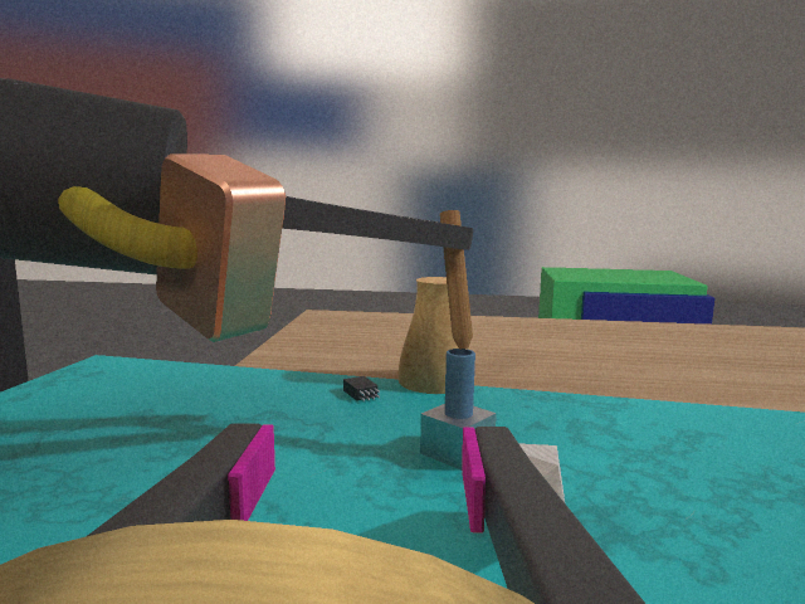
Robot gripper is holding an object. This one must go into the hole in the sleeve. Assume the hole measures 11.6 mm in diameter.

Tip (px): (463, 348)
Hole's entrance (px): (460, 352)
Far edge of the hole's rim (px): (460, 348)
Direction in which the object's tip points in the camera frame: [0.09, 0.99, -0.14]
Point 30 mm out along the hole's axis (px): (462, 292)
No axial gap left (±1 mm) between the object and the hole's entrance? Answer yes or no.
Yes
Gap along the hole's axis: 0.9 mm
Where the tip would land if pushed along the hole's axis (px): (463, 350)
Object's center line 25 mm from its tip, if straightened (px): (465, 299)
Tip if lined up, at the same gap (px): (460, 350)
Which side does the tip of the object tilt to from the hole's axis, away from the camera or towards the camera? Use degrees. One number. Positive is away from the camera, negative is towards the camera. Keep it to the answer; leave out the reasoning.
-18
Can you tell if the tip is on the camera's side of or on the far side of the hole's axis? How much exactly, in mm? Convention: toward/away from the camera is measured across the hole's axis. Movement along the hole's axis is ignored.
Unclear from this view: probably between 4.0 mm to the camera's side and 6.0 mm to the far side. A closer look or another angle would help.
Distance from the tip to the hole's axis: 3.3 mm
